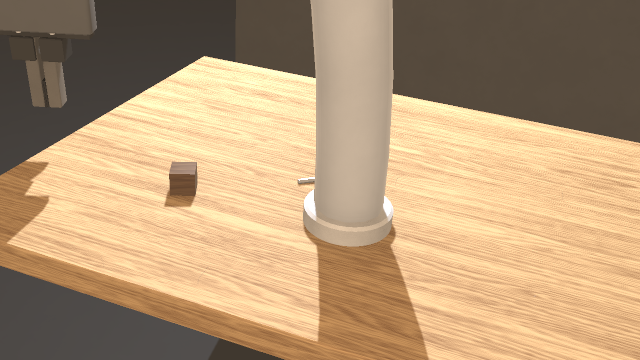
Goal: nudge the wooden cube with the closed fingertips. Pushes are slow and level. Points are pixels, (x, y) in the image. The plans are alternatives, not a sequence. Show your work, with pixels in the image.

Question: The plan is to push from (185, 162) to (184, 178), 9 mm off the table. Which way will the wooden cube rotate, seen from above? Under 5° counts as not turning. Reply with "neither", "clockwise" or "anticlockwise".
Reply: Center of mass: (183, 178)
Looking along the push, its line passes 1 mm left of the center of mass.
That leaves almost no lever to turn it.
Answer: neither

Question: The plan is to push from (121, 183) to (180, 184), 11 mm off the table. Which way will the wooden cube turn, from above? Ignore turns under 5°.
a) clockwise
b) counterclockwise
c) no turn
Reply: Center of mass: (183, 178)
Looking along the push, its line passes 9 mm right of the center of mass.
Pushing on the right turns it counterclockwise.
Answer: b
